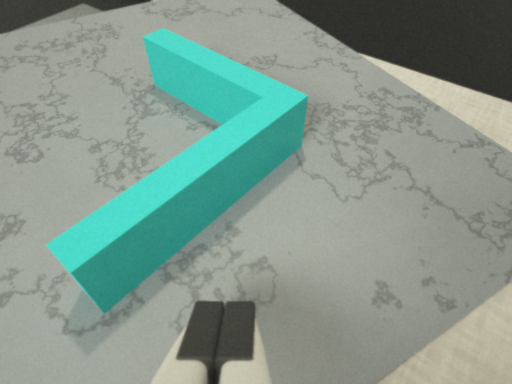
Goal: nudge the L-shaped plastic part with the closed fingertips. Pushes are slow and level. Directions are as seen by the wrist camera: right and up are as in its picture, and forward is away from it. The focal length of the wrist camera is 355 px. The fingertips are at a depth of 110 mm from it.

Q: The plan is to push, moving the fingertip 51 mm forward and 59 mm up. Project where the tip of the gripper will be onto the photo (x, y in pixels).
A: [236, 151]

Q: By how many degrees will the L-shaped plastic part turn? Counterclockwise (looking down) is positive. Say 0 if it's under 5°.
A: 0

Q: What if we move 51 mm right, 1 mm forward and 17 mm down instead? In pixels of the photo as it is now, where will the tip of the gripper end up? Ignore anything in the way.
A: [390, 377]

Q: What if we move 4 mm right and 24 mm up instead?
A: [238, 244]

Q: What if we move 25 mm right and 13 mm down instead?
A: [305, 363]

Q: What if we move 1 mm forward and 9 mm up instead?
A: [224, 294]
